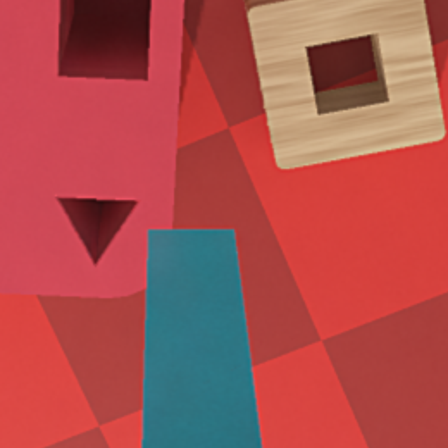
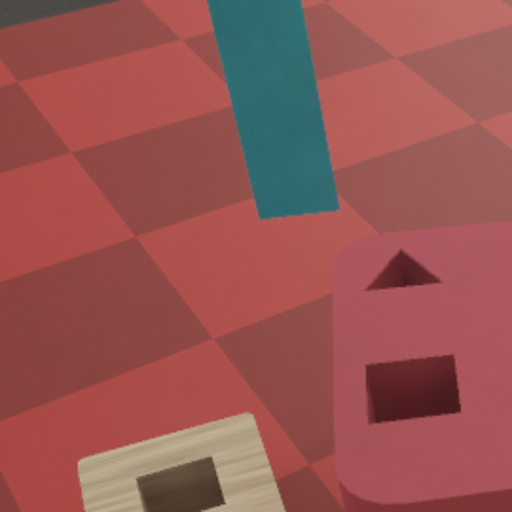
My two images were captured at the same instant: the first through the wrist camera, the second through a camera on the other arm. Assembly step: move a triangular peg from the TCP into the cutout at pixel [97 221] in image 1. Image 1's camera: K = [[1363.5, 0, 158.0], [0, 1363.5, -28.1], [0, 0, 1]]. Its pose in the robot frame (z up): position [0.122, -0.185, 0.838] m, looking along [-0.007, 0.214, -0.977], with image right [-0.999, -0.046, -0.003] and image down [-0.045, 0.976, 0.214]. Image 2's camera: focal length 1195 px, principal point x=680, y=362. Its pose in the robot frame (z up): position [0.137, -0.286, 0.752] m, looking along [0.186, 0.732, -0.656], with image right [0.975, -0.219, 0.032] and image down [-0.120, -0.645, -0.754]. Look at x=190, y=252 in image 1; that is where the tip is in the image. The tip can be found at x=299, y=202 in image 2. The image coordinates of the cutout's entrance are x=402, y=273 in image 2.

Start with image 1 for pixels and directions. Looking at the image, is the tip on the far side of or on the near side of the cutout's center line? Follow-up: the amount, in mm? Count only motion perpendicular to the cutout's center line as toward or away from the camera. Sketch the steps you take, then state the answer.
Image 1: tip at x=190, y=252, cutout at x=97, y=221
Image 2: tip at x=299, y=202, cutout at x=402, y=273
Let g be the gap along the axis, d the offset away from image 1's camera, and s the offset to the right in image 1
s ≈ 16.3 mm
In image 1 it looks 3.3 mm out along the axis: 0.39 g + 0.92 d - 0.08 s = 3.3
In image 2 it looks 15.2 mm out along the axis: 0.81 g + 0.59 d + 0.02 s = 15.2
Solving: g = 21.3 mm, d = -4.0 mm
Final answer: near side, 4.0 mm
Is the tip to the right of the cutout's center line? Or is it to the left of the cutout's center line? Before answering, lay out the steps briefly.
Tip at x=190, y=252, cutout at x=97, y=221
Gap along the axis ≈ 21.4 mm
Pushed straight in, it lands at x=188, y=203
Its miss has a component of 90.6 px right
Scale that way ≈ 5.55 px/mm
Offset = 90.6 / 5.55 = 16.3 mm
Final answer: right
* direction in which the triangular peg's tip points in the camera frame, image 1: [0.00, -0.21, 0.98]
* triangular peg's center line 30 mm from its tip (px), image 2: x=267, y=52
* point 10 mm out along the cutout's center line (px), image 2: x=396, y=232
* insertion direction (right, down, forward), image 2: [-0.03, 0.75, 0.66]
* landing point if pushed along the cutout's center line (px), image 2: x=318, y=294
